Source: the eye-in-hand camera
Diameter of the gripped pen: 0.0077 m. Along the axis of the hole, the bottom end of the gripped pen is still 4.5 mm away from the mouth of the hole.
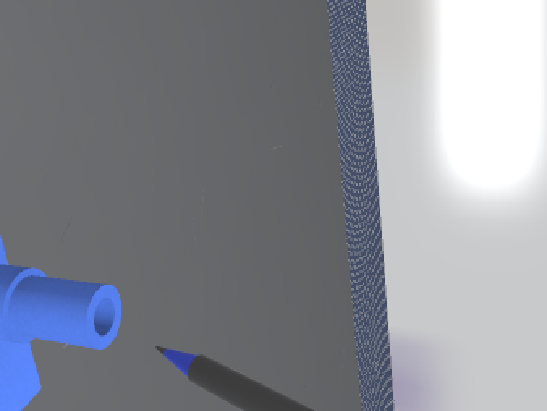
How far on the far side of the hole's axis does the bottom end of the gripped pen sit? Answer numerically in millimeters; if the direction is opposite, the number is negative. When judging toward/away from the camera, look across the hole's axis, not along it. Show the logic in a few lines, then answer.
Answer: Leading end at (156,347), hole at (104,316)
Gap along the axis ≈ 4.5 mm
Pushed straight in, it lands at (143,345)
Its miss has a component of 42.6 px away from the camera
Scale that way ≈ 1.9 px/mm
Offset = 42.6 / 1.9 = 22.4 mm
Answer: 22.4
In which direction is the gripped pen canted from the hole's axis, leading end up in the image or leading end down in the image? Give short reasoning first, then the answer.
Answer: Leading end at (156,347)
30 mm back along its center line: (231,386)
If it were straight, that would be at (257,363)
The difference has a component of 25.2 px down in the image
At about 4.17 px/mm, that's 25.2 / 4.17 = 6.0 mm
Its rear end leans asin(6.0 / 30) = 12° that way, so its leading end points up in the image
Answer: Up
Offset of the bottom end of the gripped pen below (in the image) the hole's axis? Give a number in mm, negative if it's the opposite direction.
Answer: 5.7
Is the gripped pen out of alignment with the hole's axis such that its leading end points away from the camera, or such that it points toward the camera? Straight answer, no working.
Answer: Away
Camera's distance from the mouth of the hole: 18.7 cm
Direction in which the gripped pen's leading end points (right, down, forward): [-0.64, -0.08, 0.76]
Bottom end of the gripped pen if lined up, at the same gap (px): (119,318)
